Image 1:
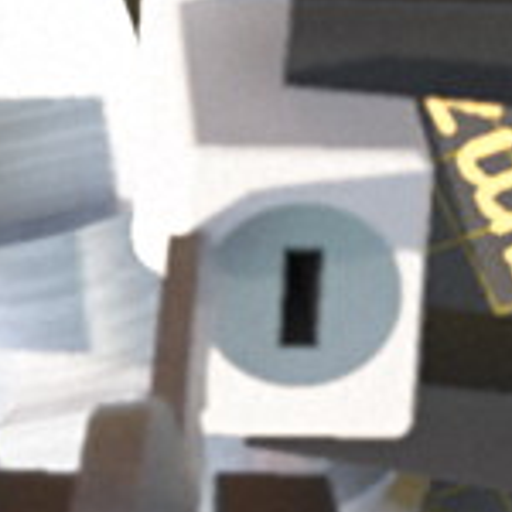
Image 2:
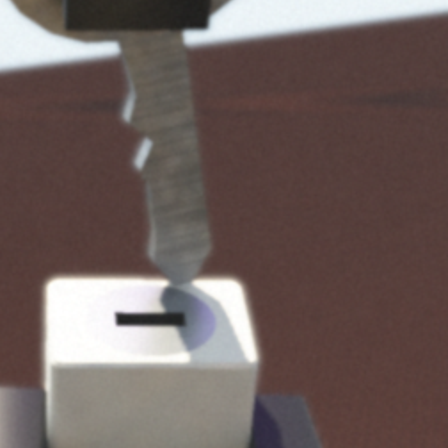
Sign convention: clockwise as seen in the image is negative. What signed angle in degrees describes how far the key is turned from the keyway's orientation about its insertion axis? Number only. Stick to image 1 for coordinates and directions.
11

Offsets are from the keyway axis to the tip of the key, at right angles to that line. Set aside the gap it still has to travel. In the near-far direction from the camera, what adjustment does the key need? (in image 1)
Move it farther from the camera.

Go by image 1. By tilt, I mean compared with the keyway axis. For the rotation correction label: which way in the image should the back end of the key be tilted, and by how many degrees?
Right, 7°

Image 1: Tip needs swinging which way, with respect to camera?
Away from the camera.

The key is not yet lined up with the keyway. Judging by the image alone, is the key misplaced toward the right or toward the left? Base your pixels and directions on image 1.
Toward the left

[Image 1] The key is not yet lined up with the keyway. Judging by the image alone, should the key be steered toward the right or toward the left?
Toward the right

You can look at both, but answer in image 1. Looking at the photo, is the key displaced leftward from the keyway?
Yes
